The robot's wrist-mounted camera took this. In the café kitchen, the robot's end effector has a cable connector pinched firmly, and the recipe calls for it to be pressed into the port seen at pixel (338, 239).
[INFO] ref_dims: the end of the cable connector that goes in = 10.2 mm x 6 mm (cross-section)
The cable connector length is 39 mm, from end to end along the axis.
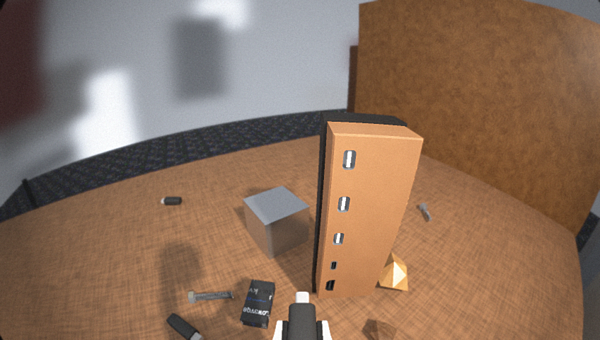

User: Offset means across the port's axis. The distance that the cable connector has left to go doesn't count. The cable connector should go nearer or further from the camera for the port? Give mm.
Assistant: Further, 3 mm.
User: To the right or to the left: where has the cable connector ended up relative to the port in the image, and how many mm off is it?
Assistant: To the left, 22 mm
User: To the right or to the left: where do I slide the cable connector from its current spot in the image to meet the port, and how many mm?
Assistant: To the right, 22 mm
